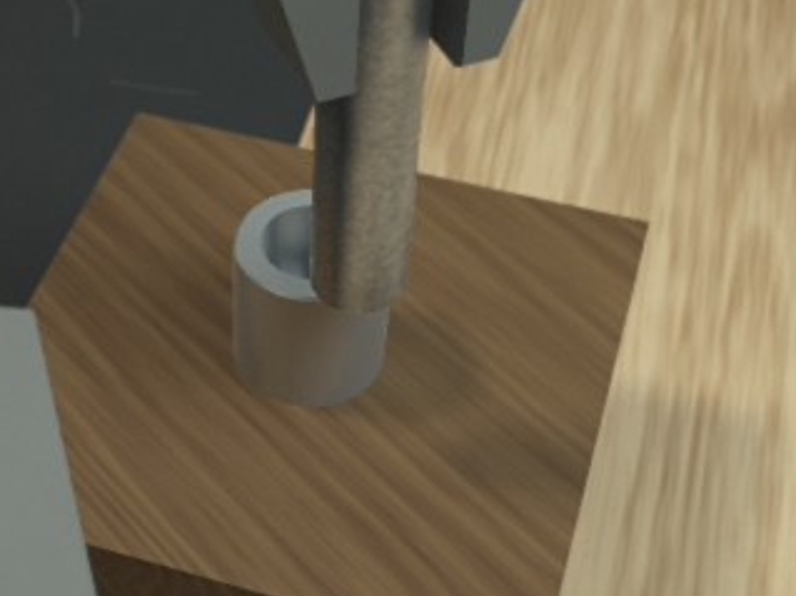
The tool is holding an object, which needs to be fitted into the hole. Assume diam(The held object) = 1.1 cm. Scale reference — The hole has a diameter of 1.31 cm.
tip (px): [358, 277]
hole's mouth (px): [314, 241]
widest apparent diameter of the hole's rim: 107 px
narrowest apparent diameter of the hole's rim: 74 px
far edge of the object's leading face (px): [360, 243]
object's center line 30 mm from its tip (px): [371, 65]
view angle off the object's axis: 44 degrees
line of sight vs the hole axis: 46 degrees
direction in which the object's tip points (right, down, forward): [0.04, 0.65, 0.76]
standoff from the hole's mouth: 7 mm
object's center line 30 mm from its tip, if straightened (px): [376, 64]
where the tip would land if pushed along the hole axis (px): [354, 319]
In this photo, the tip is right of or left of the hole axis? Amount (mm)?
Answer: right, 5 mm
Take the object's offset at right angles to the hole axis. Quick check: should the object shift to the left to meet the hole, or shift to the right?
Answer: It should shift to the left.
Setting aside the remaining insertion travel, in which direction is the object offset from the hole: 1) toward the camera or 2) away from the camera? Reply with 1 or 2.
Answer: 1
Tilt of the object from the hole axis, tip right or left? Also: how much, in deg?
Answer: right, 1 degree
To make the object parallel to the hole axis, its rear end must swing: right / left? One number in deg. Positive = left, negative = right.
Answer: -1
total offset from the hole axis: 14 mm
